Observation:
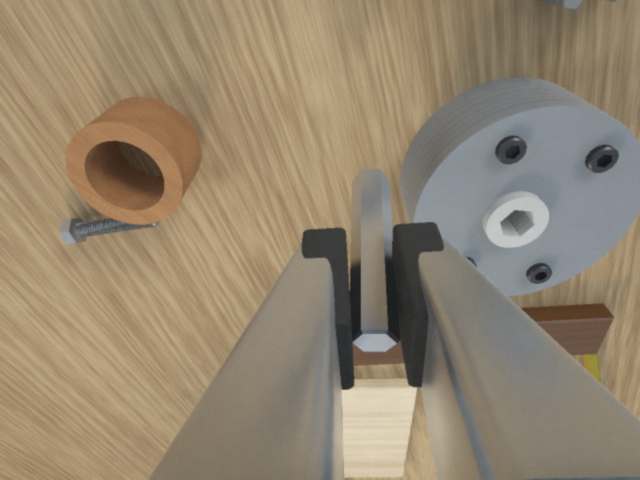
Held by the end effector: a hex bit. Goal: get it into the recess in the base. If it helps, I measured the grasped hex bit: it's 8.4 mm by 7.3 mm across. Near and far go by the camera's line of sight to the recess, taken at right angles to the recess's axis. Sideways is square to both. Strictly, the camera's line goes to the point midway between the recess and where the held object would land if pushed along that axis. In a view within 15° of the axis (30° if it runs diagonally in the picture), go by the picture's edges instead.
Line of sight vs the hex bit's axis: 41.1°
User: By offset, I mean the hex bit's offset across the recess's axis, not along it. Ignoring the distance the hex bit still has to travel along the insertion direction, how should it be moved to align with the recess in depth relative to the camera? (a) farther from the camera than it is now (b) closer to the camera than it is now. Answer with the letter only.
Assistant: a
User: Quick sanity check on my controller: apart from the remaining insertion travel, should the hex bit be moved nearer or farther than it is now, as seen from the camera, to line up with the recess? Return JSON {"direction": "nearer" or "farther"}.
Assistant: {"direction": "farther"}
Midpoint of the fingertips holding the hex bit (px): [369, 259]
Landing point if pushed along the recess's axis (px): [370, 178]
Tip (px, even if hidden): [370, 180]
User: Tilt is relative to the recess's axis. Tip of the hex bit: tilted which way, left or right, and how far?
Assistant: 9.6° to the right
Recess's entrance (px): [517, 223]
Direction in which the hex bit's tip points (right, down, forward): [0.07, -0.76, 0.65]
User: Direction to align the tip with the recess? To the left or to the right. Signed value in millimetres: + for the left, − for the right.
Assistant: -25.6
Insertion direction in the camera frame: [0.01, -0.59, 0.81]
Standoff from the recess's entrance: 1.0 mm
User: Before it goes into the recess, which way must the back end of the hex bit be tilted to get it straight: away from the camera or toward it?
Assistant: The back end must be tilted 10.1° toward the camera.
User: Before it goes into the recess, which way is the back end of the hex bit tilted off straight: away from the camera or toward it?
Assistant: The back end is tilted 10.1° away from the camera.
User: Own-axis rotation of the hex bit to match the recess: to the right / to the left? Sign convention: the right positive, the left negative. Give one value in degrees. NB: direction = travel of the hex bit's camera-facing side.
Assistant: 10.6
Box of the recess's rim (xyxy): [500, 210, 534, 236]
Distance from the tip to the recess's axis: 39.1 mm
